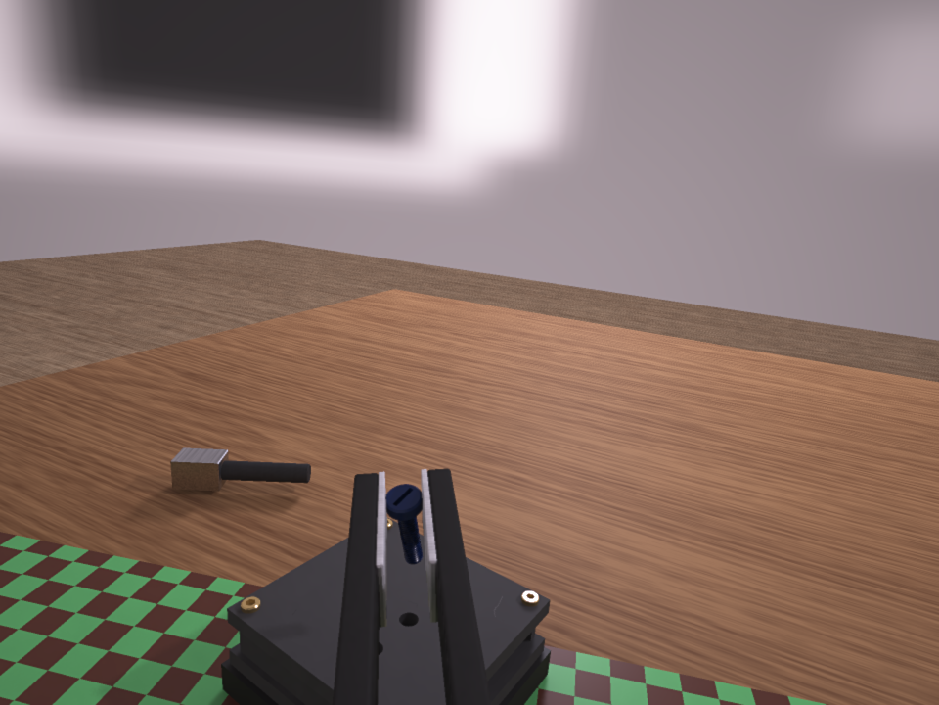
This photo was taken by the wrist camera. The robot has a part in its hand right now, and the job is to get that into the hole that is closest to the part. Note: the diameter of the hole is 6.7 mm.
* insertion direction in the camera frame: [-0.07, 0.96, 0.28]

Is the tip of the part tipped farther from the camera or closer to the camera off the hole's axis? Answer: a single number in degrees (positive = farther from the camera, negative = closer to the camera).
+18

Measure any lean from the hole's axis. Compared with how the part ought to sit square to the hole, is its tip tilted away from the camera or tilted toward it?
Away from the camera
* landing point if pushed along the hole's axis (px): (410, 627)
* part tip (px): (413, 557)

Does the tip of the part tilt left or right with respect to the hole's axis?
right
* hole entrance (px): (408, 619)
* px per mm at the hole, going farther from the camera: 2.1
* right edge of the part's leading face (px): (422, 556)
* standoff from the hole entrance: 28 mm
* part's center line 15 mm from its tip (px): (408, 527)

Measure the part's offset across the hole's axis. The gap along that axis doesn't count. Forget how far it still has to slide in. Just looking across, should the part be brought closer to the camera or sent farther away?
farther away

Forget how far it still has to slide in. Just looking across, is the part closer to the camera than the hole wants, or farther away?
closer
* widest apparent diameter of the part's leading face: 18 px
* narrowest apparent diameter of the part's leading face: 15 px
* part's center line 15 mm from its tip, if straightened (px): (416, 516)
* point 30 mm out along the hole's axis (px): (412, 544)
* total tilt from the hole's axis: 20 degrees
